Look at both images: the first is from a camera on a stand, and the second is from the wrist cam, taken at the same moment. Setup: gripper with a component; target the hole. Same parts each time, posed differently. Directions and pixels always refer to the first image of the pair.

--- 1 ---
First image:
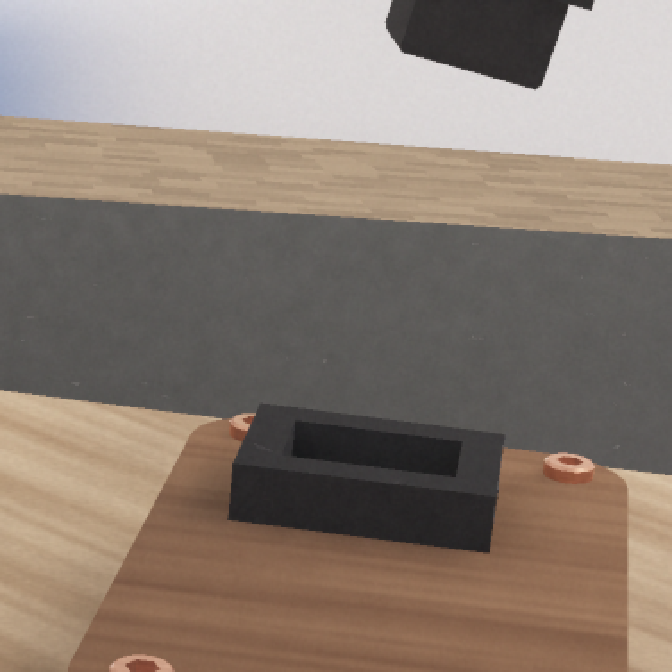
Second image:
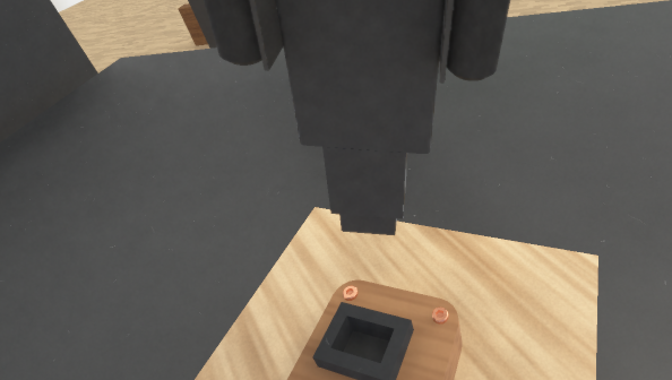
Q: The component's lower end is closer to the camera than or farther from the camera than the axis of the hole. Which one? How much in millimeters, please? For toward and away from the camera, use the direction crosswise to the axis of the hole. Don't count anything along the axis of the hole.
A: Farther, 14 mm
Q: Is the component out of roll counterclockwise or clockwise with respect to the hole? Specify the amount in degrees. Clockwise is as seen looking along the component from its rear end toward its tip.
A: Counterclockwise, 16 degrees
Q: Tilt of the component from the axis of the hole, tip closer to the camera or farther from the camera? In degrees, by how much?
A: Farther, 1 degree
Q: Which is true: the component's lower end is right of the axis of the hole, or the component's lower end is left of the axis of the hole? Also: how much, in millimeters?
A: Right, 4 mm
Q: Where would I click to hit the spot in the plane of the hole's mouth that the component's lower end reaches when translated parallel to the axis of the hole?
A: (422, 403)

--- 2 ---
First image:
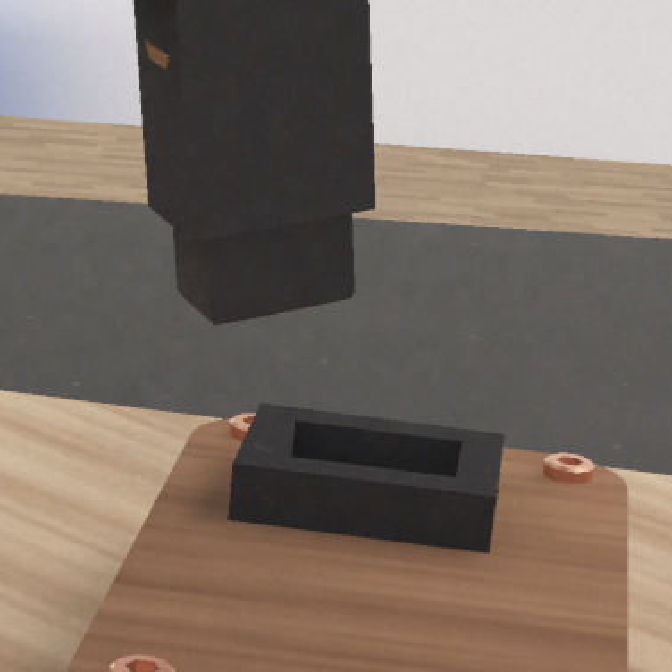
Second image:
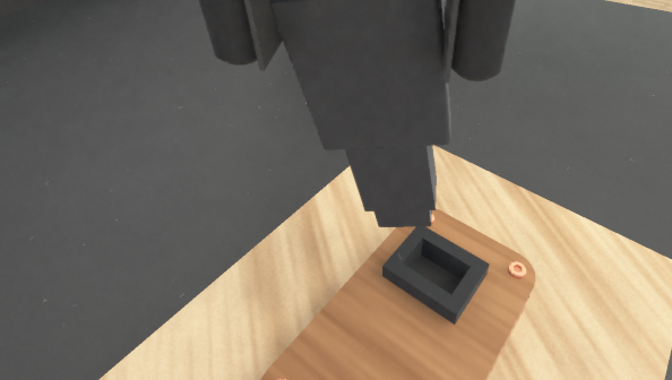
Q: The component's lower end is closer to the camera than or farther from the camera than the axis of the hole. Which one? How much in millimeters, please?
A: Farther, 2 mm
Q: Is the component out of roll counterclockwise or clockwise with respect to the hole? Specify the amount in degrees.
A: Counterclockwise, 31 degrees
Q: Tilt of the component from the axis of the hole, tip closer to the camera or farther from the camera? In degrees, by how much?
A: Farther, 6 degrees
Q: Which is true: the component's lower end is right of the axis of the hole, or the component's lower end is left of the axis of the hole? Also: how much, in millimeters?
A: Left, 10 mm
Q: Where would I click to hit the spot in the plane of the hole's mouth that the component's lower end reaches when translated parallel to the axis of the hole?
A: (254, 430)

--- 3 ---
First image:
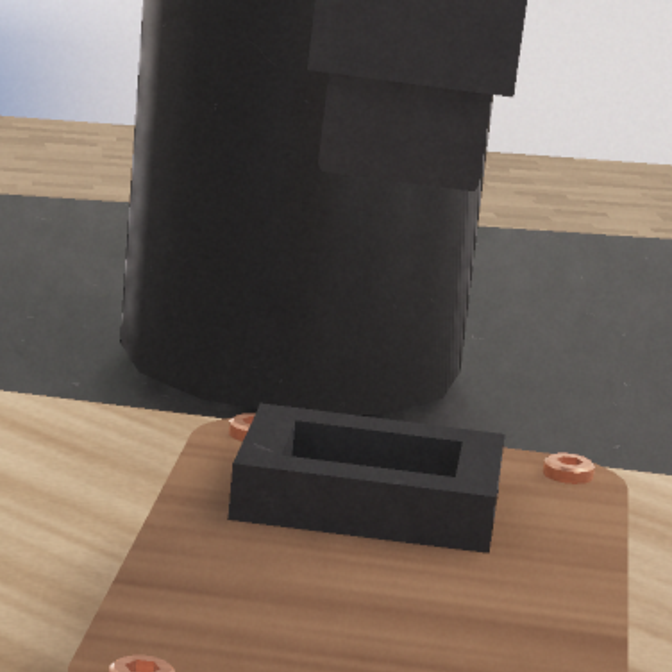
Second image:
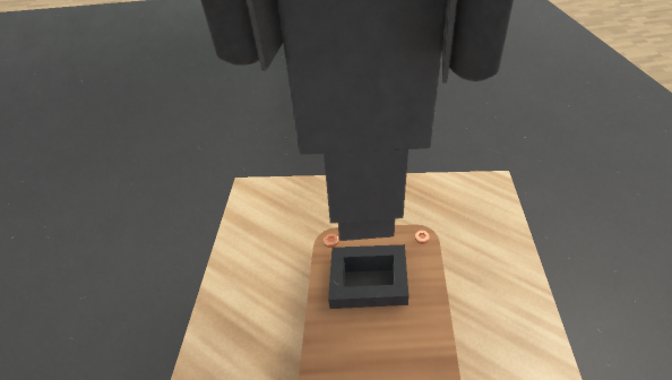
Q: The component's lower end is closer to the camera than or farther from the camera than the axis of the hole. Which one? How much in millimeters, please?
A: Closer, 3 mm
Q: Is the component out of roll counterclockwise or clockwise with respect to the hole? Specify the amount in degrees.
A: Counterclockwise, 4 degrees
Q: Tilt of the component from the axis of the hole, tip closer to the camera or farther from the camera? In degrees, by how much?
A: Closer, 2 degrees
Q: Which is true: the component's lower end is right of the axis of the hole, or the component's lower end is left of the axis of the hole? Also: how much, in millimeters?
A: 0 mm
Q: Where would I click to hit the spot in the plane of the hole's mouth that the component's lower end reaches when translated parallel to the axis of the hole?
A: (368, 460)

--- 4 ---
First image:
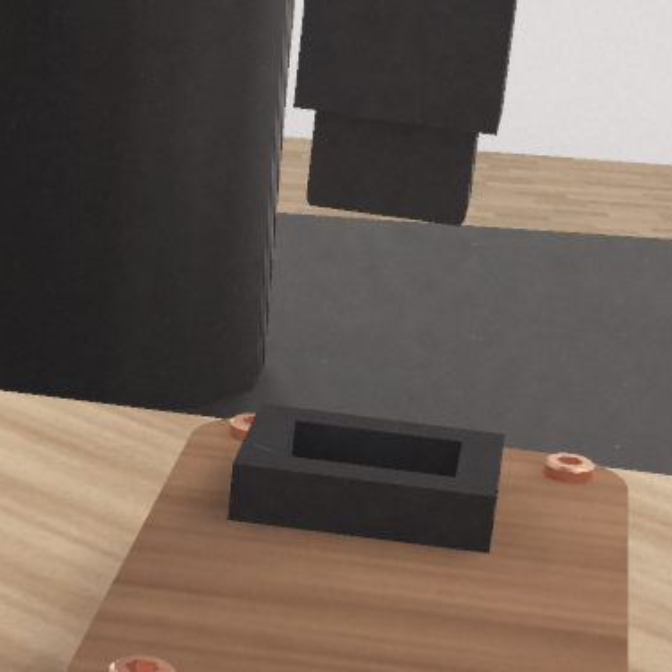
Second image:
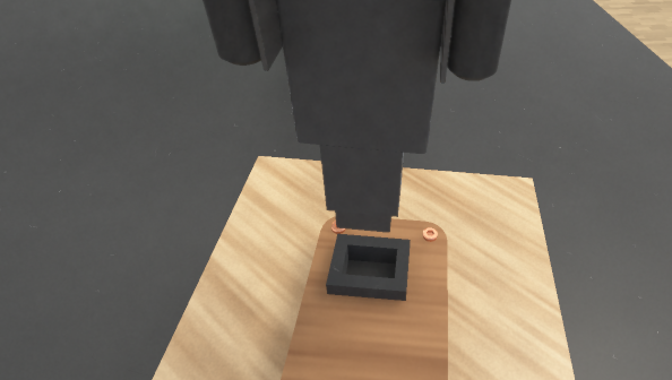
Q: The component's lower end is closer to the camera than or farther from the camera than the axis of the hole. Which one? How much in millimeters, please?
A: Closer, 2 mm
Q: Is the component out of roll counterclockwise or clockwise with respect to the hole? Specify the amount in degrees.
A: 0 degrees
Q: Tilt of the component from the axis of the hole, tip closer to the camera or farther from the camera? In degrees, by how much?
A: Farther, 1 degree
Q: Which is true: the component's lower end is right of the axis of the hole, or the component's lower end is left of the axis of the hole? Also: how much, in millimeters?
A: Left, 1 mm
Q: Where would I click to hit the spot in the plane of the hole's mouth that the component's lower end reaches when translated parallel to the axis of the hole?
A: (362, 453)

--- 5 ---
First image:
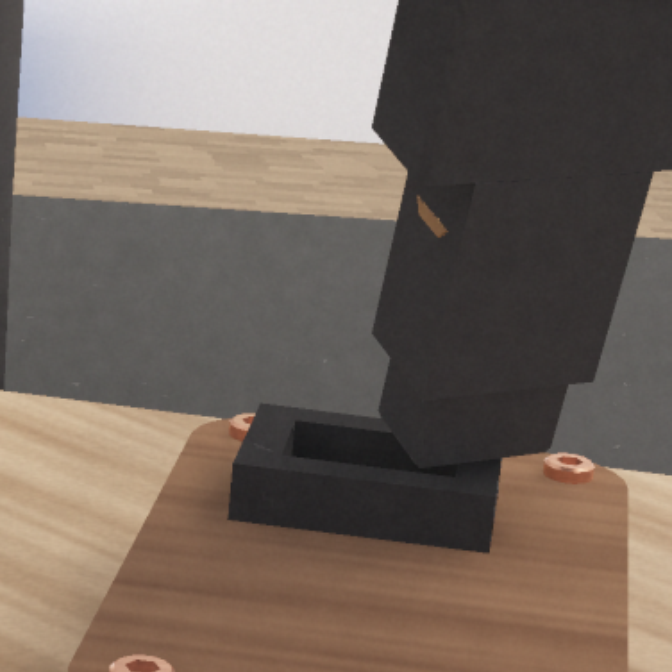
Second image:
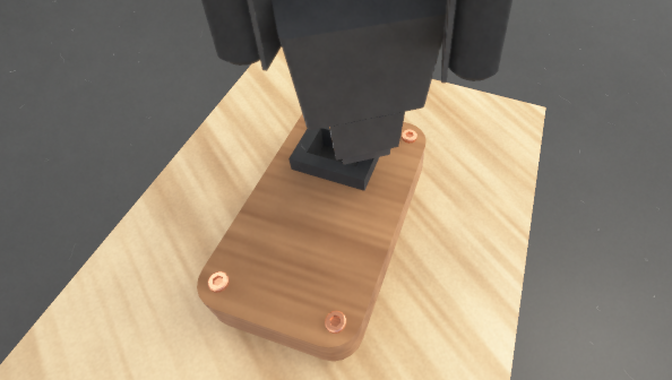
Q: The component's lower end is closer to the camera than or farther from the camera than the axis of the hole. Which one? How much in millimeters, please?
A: 0 mm
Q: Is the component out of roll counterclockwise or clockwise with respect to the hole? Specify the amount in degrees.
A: Counterclockwise, 33 degrees
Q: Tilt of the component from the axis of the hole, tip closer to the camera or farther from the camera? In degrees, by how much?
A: Farther, 16 degrees
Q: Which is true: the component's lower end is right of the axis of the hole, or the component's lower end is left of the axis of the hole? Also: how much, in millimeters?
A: Right, 7 mm
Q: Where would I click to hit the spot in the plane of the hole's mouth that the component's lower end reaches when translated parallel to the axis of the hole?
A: (460, 456)

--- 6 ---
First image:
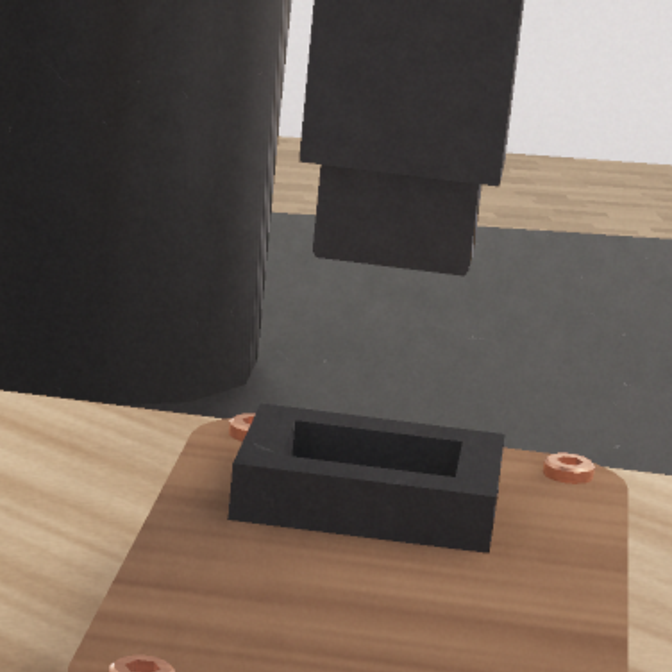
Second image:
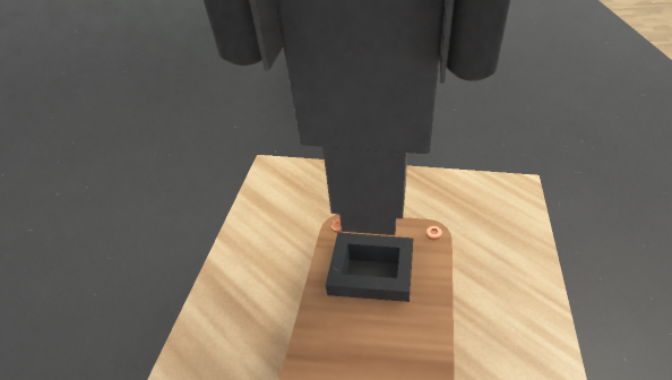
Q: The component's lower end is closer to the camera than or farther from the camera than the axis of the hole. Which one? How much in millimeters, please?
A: 0 mm
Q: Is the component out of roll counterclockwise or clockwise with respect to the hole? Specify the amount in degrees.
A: 0 degrees
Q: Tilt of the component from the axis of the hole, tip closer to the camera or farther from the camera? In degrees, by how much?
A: 0 degrees
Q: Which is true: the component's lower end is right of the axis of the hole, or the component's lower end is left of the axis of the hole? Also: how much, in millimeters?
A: 0 mm
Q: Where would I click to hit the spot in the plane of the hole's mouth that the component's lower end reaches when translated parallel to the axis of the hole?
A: (373, 448)
